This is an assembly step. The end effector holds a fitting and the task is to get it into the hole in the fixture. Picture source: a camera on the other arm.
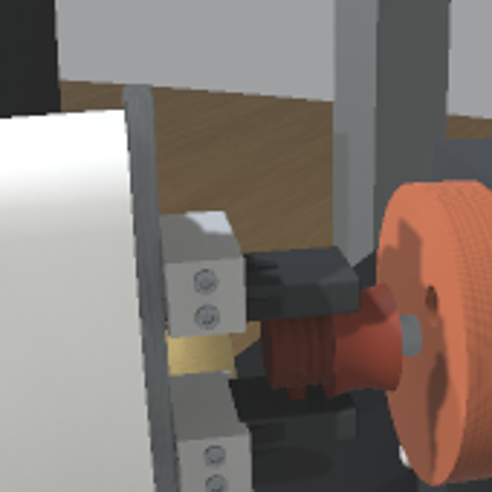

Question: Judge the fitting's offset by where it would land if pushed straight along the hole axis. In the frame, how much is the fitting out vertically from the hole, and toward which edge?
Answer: 6.8 mm, toward the bottom edge

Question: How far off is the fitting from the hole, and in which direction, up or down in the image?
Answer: 6.8 mm down
